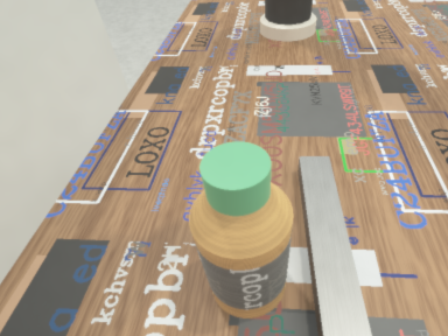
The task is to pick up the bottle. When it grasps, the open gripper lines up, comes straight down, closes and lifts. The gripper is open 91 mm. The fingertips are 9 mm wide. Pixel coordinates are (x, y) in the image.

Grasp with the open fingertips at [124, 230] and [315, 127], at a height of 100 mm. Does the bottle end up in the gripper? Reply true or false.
true
